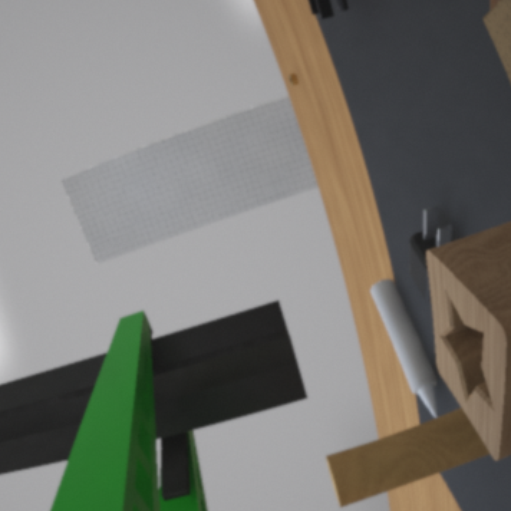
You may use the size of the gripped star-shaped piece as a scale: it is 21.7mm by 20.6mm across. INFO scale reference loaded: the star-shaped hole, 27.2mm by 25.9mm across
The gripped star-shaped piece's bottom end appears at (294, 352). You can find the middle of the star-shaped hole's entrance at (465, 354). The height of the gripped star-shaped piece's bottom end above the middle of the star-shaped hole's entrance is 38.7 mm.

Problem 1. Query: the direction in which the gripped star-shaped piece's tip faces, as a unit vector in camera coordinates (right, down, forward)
[0.93, -0.29, -0.22]
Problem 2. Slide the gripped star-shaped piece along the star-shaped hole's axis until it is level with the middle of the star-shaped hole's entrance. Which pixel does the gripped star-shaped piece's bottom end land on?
(460, 294)
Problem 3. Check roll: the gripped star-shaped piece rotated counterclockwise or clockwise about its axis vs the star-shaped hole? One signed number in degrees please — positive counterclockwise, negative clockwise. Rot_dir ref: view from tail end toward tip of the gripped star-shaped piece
0
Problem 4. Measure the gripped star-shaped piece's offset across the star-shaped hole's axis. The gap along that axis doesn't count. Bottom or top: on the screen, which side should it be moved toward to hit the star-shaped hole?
bottom
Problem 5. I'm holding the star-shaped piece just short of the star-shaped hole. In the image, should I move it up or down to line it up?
down
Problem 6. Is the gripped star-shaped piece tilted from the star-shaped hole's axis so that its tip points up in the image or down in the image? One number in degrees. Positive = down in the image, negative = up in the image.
1
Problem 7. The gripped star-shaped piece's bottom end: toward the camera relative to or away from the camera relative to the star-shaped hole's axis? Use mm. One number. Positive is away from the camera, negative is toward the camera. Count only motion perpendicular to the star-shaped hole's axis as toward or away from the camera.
-9.8
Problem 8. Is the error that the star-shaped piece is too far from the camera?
No
